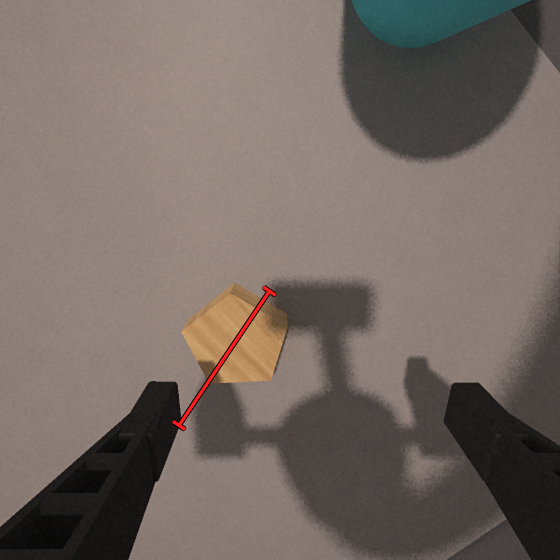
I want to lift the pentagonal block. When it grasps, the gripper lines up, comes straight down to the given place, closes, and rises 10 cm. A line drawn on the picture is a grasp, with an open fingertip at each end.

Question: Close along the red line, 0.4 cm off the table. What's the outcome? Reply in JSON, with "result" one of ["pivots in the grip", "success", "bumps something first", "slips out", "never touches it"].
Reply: {"result": "success"}

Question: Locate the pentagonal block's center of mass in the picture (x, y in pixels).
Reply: [237, 337]
